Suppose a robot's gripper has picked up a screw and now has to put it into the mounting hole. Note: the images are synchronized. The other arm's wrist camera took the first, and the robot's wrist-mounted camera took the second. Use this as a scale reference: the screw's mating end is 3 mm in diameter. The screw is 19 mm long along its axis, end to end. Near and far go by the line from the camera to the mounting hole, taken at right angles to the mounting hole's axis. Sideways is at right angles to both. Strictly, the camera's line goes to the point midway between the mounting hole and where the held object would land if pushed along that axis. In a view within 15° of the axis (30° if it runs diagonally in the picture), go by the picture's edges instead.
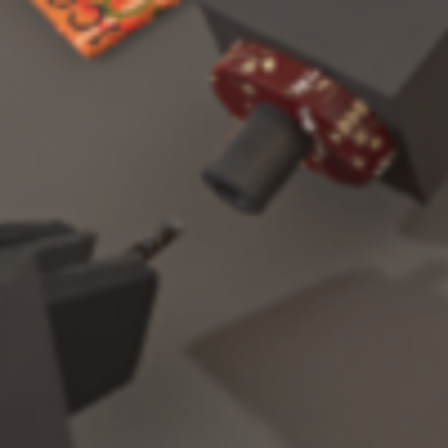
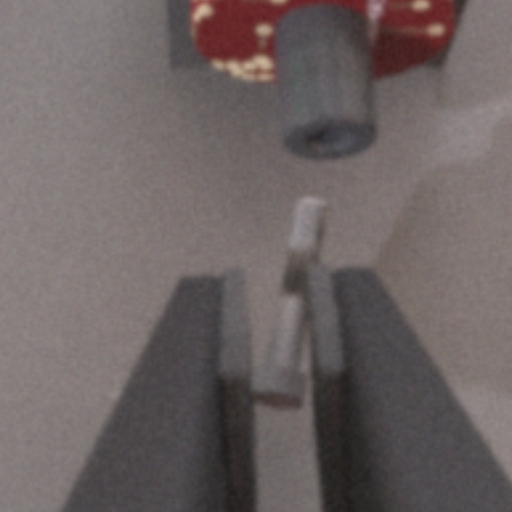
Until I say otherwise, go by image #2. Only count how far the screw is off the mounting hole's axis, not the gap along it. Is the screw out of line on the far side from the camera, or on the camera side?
On the camera side, 2.1 mm.

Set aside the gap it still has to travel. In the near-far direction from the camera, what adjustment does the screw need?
Move it farther from the camera.
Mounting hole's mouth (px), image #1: (229, 194)
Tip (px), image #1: (177, 224)
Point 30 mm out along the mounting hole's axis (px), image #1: (78, 377)
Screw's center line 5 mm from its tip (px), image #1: (146, 249)
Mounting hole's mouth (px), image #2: (329, 140)
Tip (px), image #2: (314, 204)
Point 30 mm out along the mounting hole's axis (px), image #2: (351, 452)
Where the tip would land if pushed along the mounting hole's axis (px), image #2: (309, 132)
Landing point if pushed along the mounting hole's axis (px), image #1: (213, 181)

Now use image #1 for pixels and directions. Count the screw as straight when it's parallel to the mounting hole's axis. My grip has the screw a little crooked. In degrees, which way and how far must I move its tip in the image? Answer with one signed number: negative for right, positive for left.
11°

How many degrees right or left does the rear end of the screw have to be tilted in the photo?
11° right.
